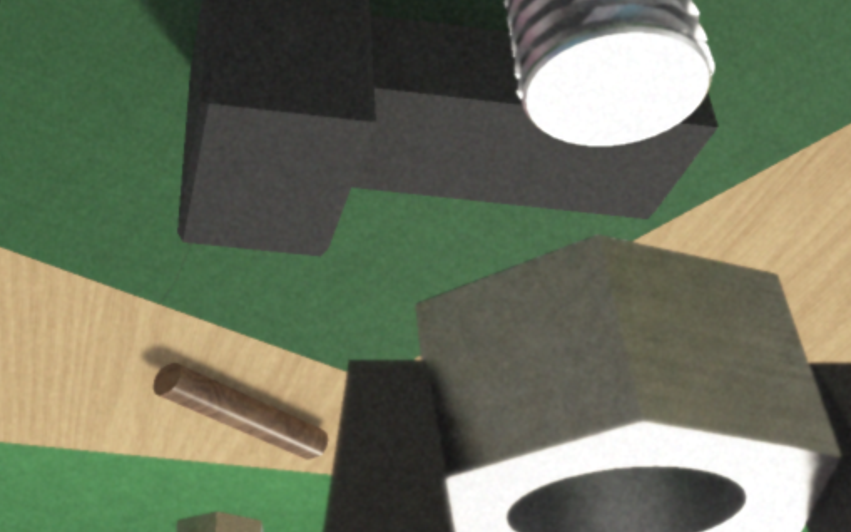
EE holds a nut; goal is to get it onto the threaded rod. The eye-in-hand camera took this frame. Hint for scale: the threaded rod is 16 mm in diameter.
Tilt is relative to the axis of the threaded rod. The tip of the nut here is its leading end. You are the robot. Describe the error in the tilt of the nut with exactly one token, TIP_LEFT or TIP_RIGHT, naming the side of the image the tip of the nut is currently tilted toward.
TIP_LEFT

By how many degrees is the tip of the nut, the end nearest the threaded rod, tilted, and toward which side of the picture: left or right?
2° to the left

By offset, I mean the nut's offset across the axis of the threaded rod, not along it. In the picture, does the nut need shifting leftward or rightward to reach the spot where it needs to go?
It needs shifting rightward.

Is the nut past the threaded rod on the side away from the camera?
Yes

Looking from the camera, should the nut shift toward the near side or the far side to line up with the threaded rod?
Near side
